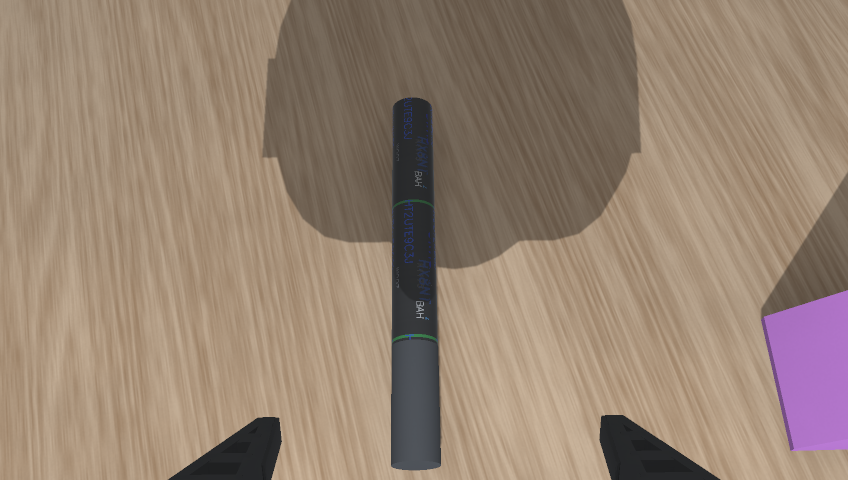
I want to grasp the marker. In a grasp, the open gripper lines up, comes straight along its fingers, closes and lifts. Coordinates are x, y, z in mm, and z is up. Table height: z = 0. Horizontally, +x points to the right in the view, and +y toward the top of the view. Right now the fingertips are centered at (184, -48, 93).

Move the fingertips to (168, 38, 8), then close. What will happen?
It's held firmly, and lifts cleanly.

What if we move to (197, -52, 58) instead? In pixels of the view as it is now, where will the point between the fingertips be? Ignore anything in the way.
(490, 474)
